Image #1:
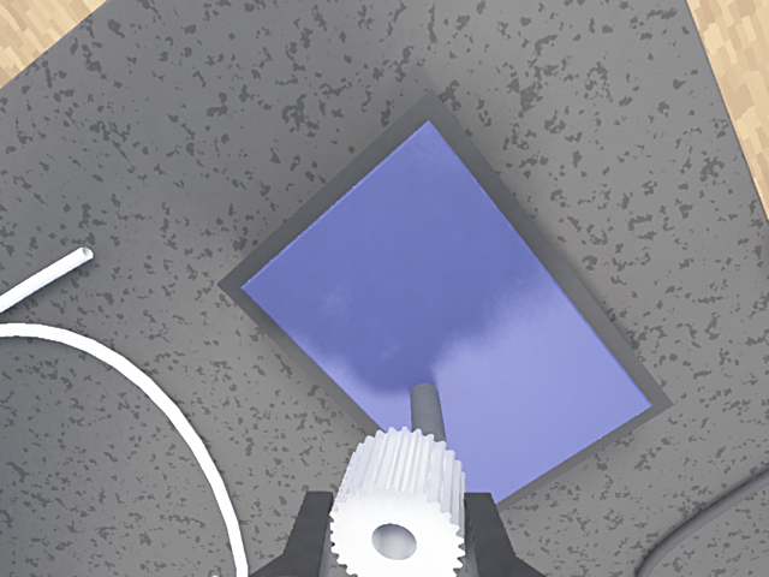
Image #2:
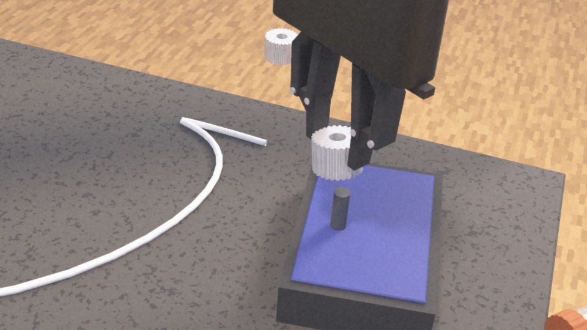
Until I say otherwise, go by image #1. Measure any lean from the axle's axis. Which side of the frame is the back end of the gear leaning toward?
Left
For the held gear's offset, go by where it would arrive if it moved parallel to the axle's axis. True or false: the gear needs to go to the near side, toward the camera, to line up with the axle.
False
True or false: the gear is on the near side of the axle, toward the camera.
True
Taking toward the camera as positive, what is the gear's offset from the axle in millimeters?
1.2 mm
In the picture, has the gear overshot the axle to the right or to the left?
It has overshot to the left.
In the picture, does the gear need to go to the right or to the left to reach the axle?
It needs to go to the right.
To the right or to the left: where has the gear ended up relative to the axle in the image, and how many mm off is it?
To the left, 7.7 mm
